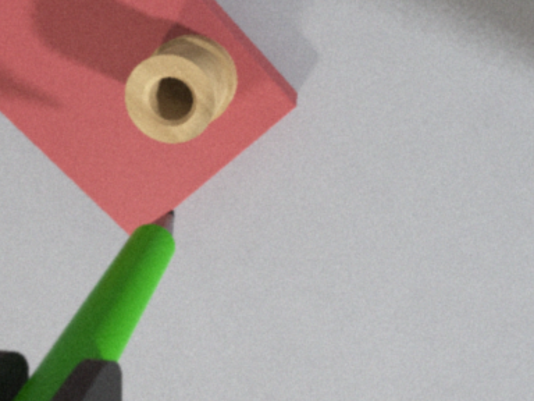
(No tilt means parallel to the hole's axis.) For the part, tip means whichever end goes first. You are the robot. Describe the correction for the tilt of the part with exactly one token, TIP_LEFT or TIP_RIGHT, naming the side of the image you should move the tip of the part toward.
TIP_LEFT
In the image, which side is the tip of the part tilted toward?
Right
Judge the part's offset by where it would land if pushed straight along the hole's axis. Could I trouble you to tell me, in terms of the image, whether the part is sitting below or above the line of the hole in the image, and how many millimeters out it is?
Below, 33.9 mm
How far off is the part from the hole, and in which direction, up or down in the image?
33.9 mm down
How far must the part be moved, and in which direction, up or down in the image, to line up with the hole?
33.9 mm up
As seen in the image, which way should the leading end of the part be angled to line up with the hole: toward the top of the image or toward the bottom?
bottom
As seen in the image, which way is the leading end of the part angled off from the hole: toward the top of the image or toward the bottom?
top
